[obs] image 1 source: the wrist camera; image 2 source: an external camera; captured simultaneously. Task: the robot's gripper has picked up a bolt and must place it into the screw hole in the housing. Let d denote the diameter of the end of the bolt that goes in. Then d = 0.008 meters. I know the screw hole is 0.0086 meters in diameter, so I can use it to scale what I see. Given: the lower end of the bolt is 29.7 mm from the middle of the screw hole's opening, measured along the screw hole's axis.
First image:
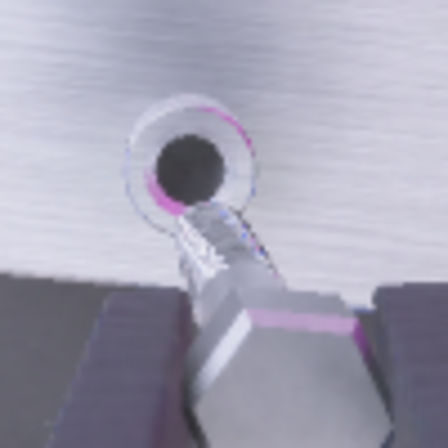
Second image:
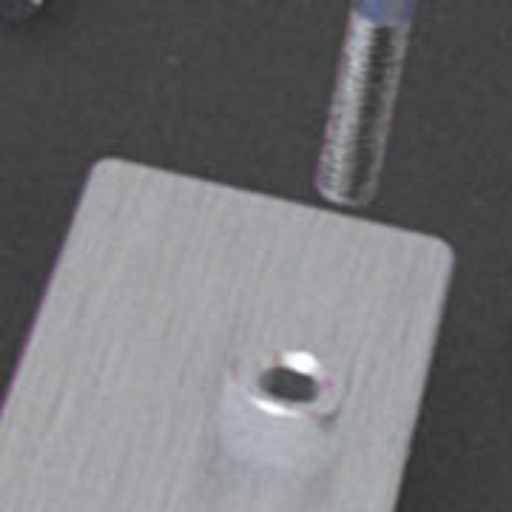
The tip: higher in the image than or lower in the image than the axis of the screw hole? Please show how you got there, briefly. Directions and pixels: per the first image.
Tip at (212, 239), screw hole at (190, 172)
Gap along the axis ≈ 29.7 mm
Pushed straight in, it lands at (205, 184)
Its miss has a component of 12.7 px toward the bottom of the picture
Scale that way ≈ 8.3 px/mm
Offset = 12.7 / 8.3 = 1.5 mm
=> lower
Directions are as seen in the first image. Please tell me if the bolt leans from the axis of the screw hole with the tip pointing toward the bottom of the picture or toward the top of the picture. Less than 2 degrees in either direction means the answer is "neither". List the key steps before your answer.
Tip at (212, 239)
50 mm back along its center line: (288, 405)
If it were straight, that would be at (235, 414)
The difference has a component of 8.6 px toward the top of the picture
At about 15.91 px/mm, that's 8.6 / 15.91 = 0.5 mm
Its back end leans asin(0.5 / 50) = 1° that way, so its tip points toward the bottom of the picture
=> neither
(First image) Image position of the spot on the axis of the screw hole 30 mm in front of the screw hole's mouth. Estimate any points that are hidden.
(194, 224)
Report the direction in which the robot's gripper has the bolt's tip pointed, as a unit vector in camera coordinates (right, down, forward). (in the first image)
[-0.04, 0.06, 1.00]
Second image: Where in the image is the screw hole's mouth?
(291, 377)
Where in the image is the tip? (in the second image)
(344, 190)
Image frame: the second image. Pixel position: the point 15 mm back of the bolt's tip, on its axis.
(365, 91)
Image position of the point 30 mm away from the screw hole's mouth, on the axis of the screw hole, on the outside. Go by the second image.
(332, 194)
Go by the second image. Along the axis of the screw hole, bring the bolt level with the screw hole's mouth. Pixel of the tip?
(303, 371)
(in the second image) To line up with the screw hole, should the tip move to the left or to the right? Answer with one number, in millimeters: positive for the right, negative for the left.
-1.4
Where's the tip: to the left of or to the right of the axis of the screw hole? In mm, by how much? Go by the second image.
1.4 mm right
